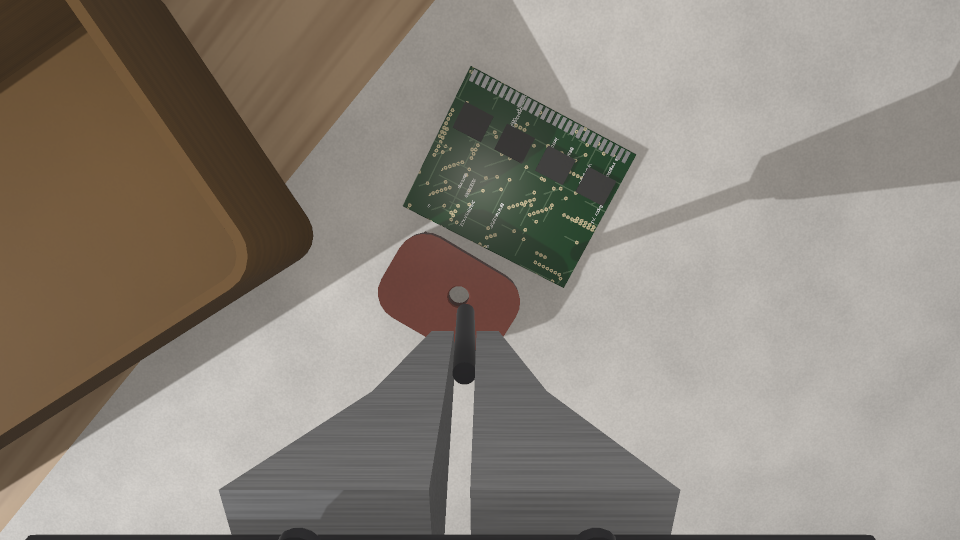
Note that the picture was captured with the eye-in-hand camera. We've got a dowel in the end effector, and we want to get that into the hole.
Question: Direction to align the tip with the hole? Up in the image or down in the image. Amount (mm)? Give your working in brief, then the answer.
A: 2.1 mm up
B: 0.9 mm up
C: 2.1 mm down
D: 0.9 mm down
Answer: Tip at [465, 312], hole at [458, 296]
Gap along the axis ≈ 10.8 mm
Pushed straight in, it lands at [466, 303]
Its miss has a component of 6.9 px down in the image
Scale that way ≈ 3.28 px/mm
Offset = 6.9 / 3.28 = 2.1 mm
So: A
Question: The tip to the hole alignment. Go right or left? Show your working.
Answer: Tip at [465, 312], hole at [458, 296]
Gap along the axis ≈ 10.8 mm
Pushed straight in, it lands at [466, 303]
Its miss has a component of 7.9 px right
Scale that way ≈ 3.35 px/mm
Offset = 7.9 / 3.35 = 2.4 mm
So: Left
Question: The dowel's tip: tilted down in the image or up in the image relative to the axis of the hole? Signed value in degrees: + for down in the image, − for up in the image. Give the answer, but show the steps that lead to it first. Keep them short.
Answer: Tip at [465, 312]
30 mm back along its center line: [464, 353]
If it were straight, that would be at [461, 344]
The difference has a component of 8.9 px down in the image
At about 4.32 px/mm, that's 8.9 / 4.32 = 2.1 mm
Its back end leans asin(2.1 / 30) = 4° that way, so its tip points up in the image
So: -4
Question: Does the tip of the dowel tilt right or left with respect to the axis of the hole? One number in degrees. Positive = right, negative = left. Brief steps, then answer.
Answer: Tip at [465, 312]
30 mm back along its center line: [464, 353]
If it were straight, that would be at [461, 344]
The difference has a component of 3.3 px right
At about 4.49 px/mm, that's 3.3 / 4.49 = 0.7 mm
Its back end leans asin(0.7 / 30) = 1° that way, so its tip points left
So: -1
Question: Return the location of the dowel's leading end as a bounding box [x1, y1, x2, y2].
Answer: [456, 303, 474, 320]
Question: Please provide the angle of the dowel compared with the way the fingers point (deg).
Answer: 12 deg
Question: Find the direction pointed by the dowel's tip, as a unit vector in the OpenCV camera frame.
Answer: [-0.03, -0.22, 0.97]
